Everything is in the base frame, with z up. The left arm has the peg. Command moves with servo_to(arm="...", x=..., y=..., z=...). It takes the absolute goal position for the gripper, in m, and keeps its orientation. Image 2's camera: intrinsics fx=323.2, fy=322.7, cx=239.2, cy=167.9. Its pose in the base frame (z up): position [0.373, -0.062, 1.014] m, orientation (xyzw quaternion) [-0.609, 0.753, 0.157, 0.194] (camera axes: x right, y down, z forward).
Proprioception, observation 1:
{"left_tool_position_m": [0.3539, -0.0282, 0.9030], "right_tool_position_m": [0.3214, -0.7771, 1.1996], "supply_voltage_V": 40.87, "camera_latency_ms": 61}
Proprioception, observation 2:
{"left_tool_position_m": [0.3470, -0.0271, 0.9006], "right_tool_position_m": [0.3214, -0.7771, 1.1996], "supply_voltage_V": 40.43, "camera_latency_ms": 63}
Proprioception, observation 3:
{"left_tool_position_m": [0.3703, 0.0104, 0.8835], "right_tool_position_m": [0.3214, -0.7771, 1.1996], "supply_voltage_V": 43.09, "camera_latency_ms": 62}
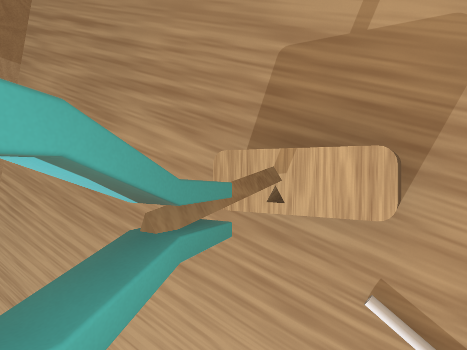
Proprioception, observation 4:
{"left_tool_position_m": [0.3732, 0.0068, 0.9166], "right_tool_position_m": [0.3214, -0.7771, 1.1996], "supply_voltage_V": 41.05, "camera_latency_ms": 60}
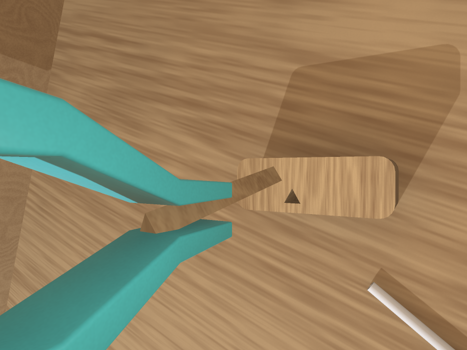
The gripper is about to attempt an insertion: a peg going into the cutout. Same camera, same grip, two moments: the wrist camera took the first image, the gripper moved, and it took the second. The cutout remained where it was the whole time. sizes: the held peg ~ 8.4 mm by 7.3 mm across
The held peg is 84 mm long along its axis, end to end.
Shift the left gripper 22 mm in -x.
servo_to(arm="left", x=0.3512, y=0.0068, z=0.9166)

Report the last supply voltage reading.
41.05 V
